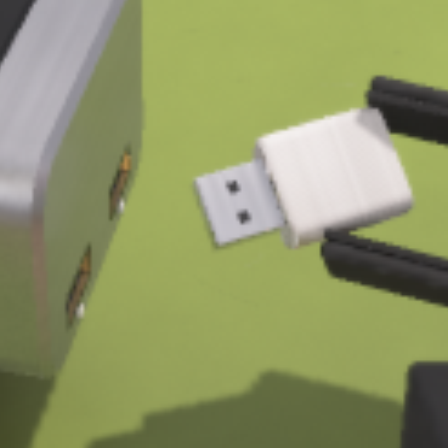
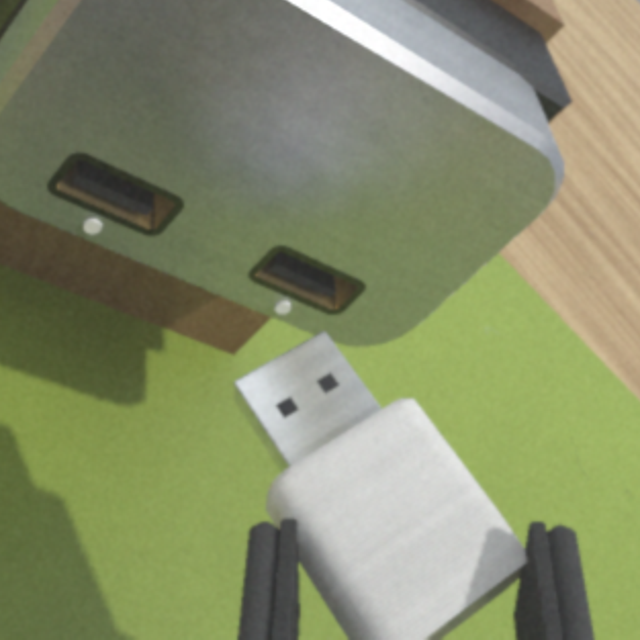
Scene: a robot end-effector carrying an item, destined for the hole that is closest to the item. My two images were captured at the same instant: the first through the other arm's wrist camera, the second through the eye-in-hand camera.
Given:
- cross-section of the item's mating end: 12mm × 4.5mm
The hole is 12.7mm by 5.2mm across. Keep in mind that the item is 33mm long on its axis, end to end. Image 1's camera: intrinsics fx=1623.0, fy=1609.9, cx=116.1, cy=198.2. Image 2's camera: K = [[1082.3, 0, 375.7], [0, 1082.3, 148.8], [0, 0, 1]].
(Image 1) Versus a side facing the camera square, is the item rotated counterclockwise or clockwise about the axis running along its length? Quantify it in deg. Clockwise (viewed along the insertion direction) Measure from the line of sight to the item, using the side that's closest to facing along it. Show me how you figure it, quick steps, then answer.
Across its tip, its midline runs from (191, 182) to (215, 249)
Square to the camera, that would run from (193, 180) to (214, 250)
So it's rolled about 12° clockwise
Final answer: 12 deg clockwise

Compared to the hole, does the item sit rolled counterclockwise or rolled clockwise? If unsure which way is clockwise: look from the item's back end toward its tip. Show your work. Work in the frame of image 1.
Across its tip, its midline runs from (191, 182) to (215, 249)
Matched to the hole, that would run from (191, 195) to (216, 236)
So it's rolled about 38° counterclockwise
Final answer: counterclockwise

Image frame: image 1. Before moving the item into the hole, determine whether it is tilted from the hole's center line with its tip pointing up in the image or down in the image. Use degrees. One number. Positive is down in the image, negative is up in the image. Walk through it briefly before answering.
Tip at (203, 215)
30 mm back along its center line: (373, 164)
If it were straight, that would be at (388, 240)
The difference has a component of 73.9 px up in the image
At about 6.09 px/mm, that's 73.9 / 6.09 = 12.1 mm
Its back end leans asin(12.1 / 30) = 24° that way, so its tip points down in the image
Final answer: 24

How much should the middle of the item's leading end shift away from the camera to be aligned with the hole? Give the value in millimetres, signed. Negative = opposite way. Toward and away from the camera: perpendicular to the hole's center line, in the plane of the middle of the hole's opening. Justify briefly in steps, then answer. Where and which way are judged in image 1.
Image 1: tip at (203, 215), hole at (119, 182)
Image 2: tip at (278, 364), hole at (308, 281)
Let g be the gap along the axis, d the offset away from image 1's camera, and s the offset downward in image 1
s ≈ 3.7 mm
In image 1 it looks 14.3 mm out along the axis: 0.98 g + 0.2 d = 14.3
In image 2 it looks 8.7 mm out along the axis: 0.73 g + 0.68 d + 0.11 s = 8.7
Solving: g = 15.5 mm, d = -4.4 mm
Final answer: 4.4

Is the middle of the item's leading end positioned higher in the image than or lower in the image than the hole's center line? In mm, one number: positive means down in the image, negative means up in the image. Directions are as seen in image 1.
3.7

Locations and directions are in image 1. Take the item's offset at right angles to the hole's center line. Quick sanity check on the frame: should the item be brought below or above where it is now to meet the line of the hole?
Above

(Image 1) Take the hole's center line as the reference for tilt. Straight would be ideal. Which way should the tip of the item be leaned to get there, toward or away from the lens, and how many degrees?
Away from the lens, 21°
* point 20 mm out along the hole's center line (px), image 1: (237, 197)
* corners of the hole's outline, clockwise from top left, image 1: (128, 148), (128, 172), (111, 216), (110, 192)
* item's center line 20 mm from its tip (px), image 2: (381, 512)
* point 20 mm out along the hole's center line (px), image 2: (324, 411)
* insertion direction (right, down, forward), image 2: [-0.14, -0.64, 0.76]
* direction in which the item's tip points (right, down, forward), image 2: [-0.58, -0.68, 0.45]
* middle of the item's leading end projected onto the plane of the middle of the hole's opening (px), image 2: (270, 265)
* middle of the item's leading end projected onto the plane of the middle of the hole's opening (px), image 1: (111, 203)

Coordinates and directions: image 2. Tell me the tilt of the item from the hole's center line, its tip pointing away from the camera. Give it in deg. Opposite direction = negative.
-16

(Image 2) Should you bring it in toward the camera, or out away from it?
Out away from it
